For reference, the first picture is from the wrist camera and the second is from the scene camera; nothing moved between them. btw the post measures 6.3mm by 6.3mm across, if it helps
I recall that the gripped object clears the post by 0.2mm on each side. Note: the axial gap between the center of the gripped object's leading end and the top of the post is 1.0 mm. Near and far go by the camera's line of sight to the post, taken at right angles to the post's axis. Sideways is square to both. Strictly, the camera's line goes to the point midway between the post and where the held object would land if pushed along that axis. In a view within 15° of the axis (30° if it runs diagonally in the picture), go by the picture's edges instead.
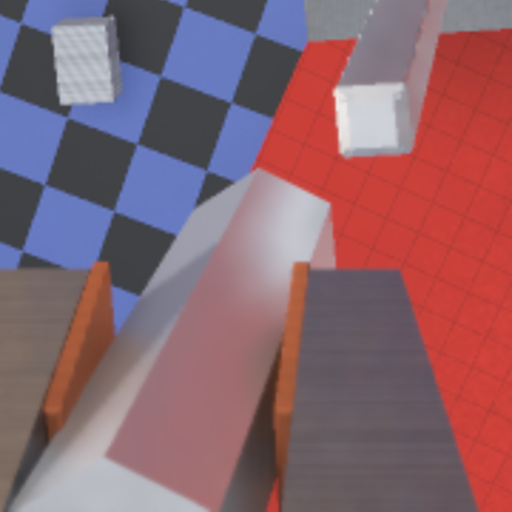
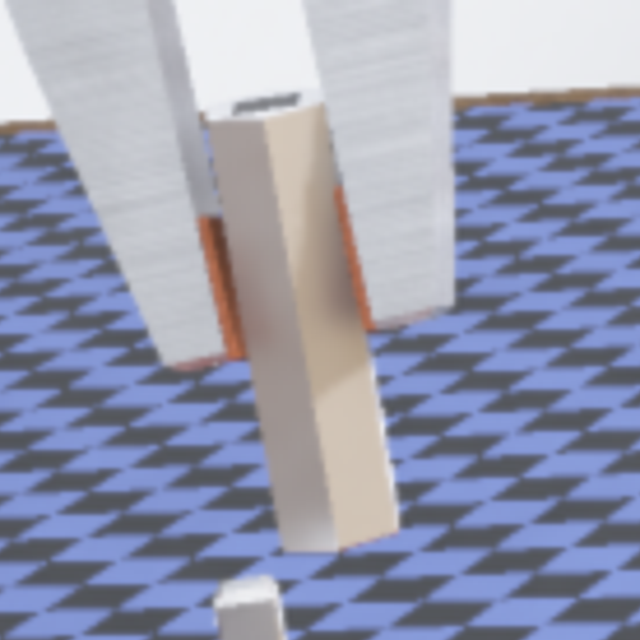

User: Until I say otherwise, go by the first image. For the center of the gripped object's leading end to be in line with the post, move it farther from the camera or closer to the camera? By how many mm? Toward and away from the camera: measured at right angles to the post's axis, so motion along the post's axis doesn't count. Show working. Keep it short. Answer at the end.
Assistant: The first image: leading end at (265, 243), post at (372, 124)
The second image: leading end at (341, 534), post at (243, 583)
Let g be the gap along the axis, d the offset away from the first image's camera, and s the offset to the right in the first image
s ≈ -4.7 mm
In the first image it looks 12.5 mm out along the axis: 0.33 g + 0.94 d + 0.05 s = 12.5
In the second image it looks 3.3 mm out along the axis: 0.97 g + 0.22 d + 0.13 s = 3.3
Solving: g = 1.0 mm, d = 13.2 mm
Final answer: closer, 13.2 mm
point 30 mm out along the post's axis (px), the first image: (322, 272)
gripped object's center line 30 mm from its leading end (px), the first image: (181, 429)
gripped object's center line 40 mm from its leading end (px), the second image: (274, 152)
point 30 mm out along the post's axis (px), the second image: (191, 295)
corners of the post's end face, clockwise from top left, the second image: (218, 580), (269, 573), (268, 586), (217, 594)
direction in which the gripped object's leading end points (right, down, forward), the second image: [0.14, 0.92, 0.37]
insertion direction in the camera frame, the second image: [0.14, 0.92, 0.37]
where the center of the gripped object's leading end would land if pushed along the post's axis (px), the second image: (343, 543)
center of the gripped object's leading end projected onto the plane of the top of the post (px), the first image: (268, 239)
